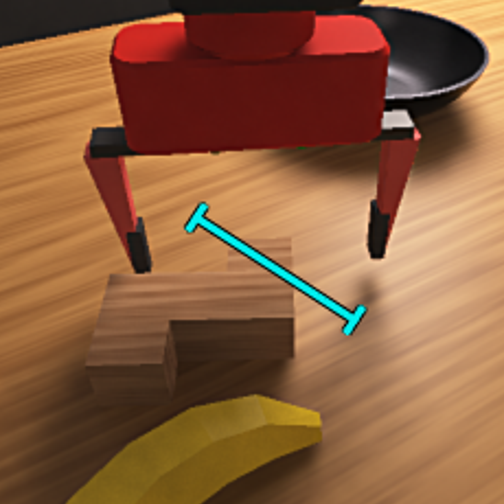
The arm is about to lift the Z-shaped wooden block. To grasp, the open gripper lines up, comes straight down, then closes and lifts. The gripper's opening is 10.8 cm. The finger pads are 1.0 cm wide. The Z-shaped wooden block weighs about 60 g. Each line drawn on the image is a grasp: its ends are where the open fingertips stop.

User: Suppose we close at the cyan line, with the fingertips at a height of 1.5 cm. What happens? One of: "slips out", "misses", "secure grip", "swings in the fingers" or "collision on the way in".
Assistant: slips out
